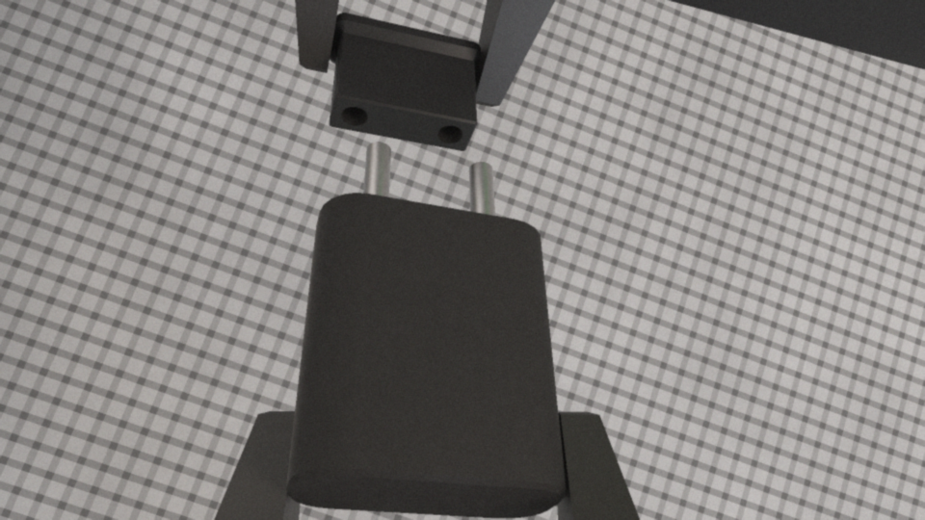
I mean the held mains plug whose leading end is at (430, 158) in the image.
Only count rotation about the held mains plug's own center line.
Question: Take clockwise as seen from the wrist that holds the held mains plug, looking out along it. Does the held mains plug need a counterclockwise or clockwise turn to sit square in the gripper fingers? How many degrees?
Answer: Counterclockwise, 15°

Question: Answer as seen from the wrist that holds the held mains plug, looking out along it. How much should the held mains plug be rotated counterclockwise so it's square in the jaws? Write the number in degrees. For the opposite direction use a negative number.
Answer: 15

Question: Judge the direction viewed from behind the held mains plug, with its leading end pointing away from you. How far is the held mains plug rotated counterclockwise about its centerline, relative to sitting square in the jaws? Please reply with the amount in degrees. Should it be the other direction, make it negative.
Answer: -15

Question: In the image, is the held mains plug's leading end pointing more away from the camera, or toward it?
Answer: Away

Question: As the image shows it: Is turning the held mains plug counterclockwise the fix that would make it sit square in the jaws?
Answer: Yes
